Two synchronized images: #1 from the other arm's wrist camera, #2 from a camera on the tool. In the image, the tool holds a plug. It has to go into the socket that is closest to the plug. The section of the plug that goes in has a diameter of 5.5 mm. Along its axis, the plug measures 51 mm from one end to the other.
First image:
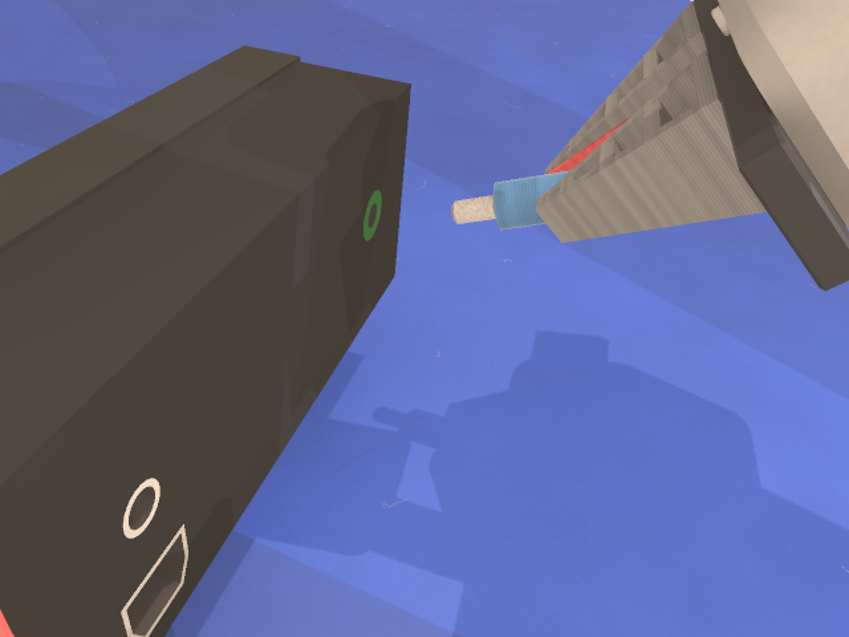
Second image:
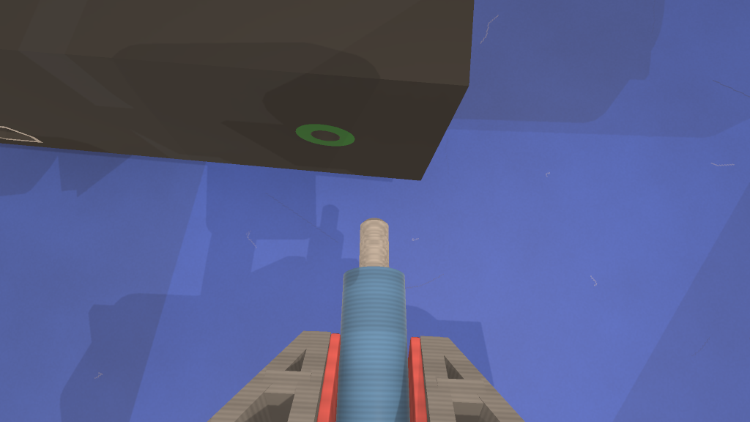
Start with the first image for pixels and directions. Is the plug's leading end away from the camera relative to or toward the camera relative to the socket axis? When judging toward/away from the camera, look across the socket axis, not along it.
away
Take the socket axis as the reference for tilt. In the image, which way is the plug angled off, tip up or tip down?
Tip down
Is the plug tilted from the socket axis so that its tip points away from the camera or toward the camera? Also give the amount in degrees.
away, 6 degrees
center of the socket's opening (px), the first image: [372, 215]
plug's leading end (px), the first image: [453, 213]
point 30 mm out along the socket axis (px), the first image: [499, 245]
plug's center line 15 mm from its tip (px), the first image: [515, 203]
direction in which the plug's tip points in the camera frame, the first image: [-0.95, 0.10, 0.31]
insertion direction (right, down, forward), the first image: [-0.95, -0.25, 0.18]
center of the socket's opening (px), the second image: [325, 135]
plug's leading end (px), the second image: [374, 222]
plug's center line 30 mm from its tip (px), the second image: [373, 395]
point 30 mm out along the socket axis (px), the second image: [307, 287]
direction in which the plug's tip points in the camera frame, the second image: [0.01, -0.88, 0.48]
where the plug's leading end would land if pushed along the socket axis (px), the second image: [382, 142]
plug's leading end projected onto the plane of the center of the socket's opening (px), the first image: [388, 198]
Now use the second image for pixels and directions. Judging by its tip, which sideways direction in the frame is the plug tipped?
Left
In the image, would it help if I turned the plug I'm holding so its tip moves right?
Yes
